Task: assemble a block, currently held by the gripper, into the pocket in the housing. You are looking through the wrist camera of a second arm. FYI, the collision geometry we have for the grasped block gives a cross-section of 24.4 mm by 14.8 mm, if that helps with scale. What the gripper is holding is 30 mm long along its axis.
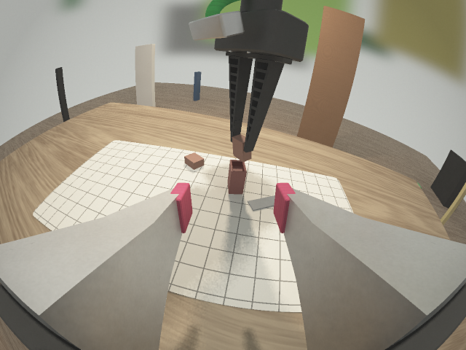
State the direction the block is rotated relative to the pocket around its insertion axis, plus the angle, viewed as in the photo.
counterclockwise, 30.5°
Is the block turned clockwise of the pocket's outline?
No.
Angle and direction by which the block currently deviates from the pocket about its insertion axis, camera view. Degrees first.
30.5° counterclockwise
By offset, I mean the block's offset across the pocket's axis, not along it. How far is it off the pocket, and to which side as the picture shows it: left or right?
4.2 mm to the right
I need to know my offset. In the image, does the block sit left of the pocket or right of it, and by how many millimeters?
Right of it, 4.2 mm
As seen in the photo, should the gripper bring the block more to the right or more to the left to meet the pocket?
It should bring it more to the left.
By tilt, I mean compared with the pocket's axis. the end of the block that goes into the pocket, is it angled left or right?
right
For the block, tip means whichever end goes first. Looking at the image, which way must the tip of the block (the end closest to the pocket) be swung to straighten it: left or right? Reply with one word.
left
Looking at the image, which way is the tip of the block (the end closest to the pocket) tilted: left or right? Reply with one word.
right
